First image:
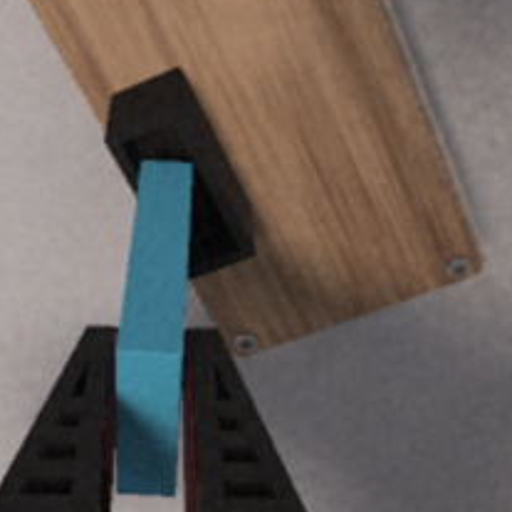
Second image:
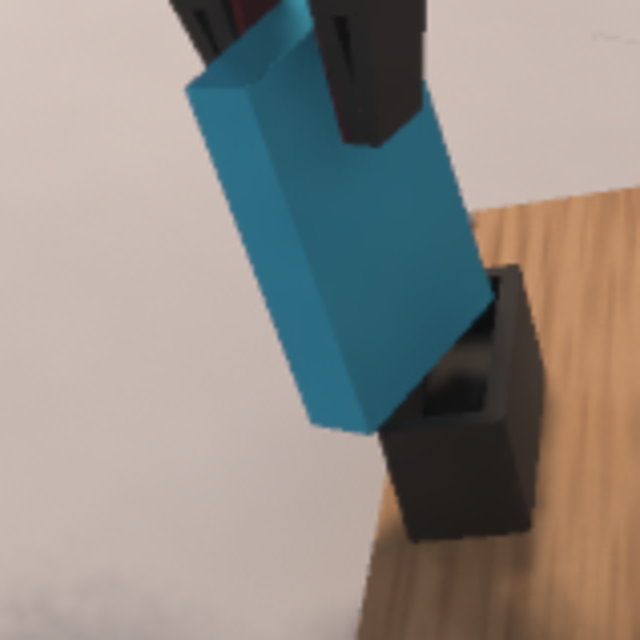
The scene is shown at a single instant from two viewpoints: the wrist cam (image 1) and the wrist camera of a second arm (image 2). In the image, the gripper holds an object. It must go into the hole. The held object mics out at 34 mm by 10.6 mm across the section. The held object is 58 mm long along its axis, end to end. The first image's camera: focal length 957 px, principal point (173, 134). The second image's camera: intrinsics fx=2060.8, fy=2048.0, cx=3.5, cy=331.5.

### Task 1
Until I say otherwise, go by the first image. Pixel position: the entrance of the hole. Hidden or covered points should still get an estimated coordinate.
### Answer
(182, 198)
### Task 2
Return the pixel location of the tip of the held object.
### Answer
(165, 226)
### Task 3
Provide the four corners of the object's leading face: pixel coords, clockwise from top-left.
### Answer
(141, 160), (192, 162), (186, 288), (140, 286)
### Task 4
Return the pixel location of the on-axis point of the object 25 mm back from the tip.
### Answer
(158, 301)
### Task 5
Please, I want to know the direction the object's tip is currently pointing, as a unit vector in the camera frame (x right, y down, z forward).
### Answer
[0.04, -0.51, 0.86]
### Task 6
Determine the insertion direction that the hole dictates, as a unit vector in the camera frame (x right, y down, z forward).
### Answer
[0.01, -0.47, 0.88]
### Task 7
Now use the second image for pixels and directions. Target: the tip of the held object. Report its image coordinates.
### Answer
(404, 362)
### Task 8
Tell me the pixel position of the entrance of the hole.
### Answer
(451, 345)
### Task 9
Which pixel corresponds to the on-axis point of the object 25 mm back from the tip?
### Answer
(356, 222)
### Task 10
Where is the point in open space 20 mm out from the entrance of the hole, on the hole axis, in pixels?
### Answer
(421, 231)
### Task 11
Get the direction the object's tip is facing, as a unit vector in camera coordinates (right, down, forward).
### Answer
[0.36, 0.80, 0.47]
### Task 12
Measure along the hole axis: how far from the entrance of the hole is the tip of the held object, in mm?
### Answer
1.0 mm
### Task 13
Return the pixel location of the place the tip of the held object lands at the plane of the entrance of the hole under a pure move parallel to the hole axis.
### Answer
(405, 367)
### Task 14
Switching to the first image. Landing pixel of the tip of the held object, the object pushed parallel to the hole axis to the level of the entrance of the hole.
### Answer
(165, 224)
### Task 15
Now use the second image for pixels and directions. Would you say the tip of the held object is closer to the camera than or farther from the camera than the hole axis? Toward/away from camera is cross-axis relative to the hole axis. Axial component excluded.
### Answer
Closer
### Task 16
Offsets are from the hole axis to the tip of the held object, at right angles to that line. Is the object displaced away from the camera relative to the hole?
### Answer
No
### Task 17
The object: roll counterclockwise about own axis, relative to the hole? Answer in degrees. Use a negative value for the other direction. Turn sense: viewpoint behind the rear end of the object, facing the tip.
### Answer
-27
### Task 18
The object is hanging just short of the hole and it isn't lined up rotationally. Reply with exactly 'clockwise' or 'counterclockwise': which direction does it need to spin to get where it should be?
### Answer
counterclockwise
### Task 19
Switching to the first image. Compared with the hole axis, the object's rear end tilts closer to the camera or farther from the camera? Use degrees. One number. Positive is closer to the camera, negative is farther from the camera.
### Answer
-2
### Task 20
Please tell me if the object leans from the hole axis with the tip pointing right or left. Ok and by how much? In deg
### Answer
2 degrees right
